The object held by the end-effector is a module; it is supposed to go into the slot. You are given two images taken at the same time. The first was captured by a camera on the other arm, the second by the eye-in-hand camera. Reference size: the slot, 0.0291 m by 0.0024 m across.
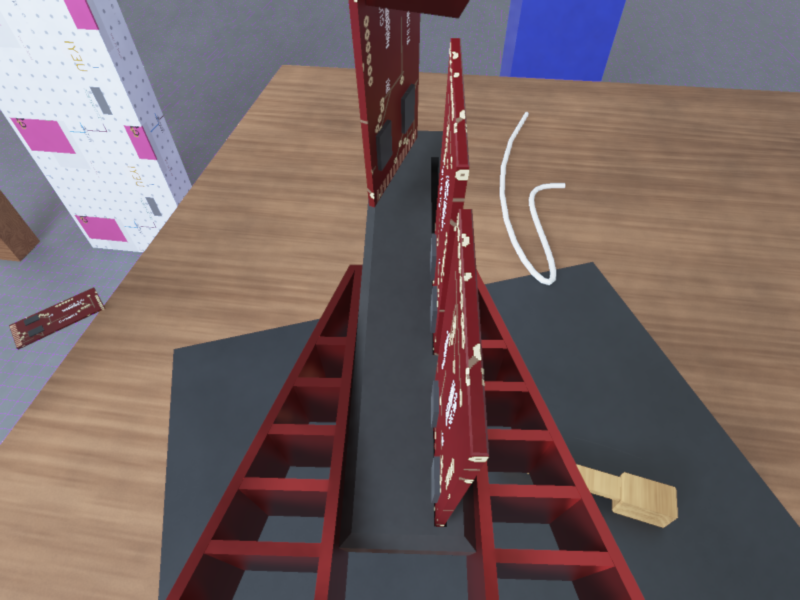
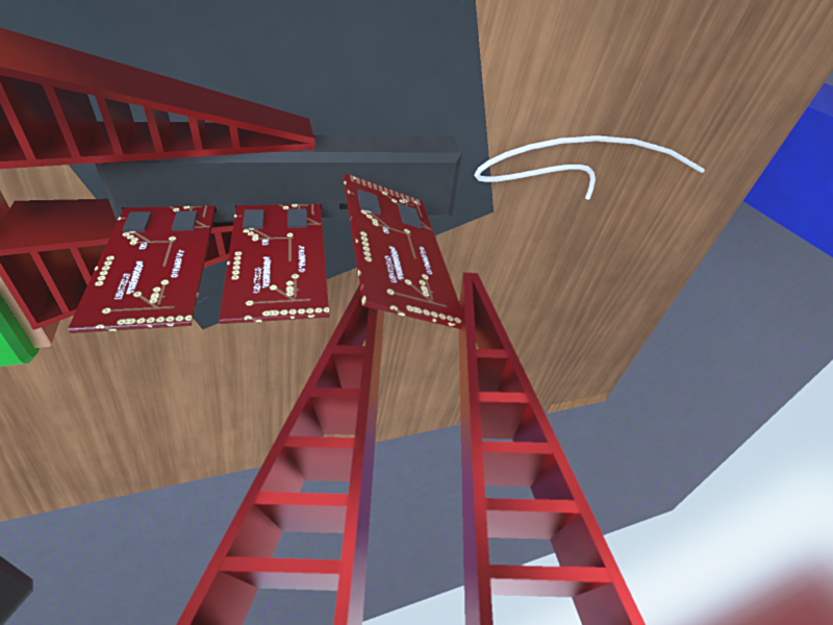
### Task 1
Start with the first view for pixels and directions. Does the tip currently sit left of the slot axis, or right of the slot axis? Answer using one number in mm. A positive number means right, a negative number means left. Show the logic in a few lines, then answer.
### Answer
Tip at (394, 170), slot at (435, 193)
Gap along the axis ≈ 8.5 mm
Pushed straight in, it lands at (395, 193)
Its miss has a component of 40.3 px left
Scale that way ≈ 3.56 px/mm
Offset = 40.3 / 3.56 = 11.3 mm
Answer: -11.3
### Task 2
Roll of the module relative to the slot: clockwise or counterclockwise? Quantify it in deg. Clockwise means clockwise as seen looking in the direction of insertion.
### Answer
clockwise, 22 degrees
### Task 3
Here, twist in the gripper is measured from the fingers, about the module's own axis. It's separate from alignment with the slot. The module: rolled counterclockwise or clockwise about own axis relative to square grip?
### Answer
clockwise
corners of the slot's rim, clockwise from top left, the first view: (430, 156), (439, 156), (440, 233), (431, 233)
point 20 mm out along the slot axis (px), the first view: (439, 134)
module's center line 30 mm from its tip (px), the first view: (391, 63)
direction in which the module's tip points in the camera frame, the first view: [0.01, 0.52, 0.86]
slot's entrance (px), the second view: (380, 205)
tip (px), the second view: (384, 189)
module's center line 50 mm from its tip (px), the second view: (409, 285)
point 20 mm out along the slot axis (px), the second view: (387, 237)
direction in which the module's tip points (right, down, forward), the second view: [-0.18, -0.68, 0.71]
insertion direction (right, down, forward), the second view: [-0.18, -0.68, 0.71]
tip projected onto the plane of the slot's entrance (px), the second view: (380, 176)
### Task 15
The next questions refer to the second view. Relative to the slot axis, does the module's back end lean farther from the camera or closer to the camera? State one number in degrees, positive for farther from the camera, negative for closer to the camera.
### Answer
0
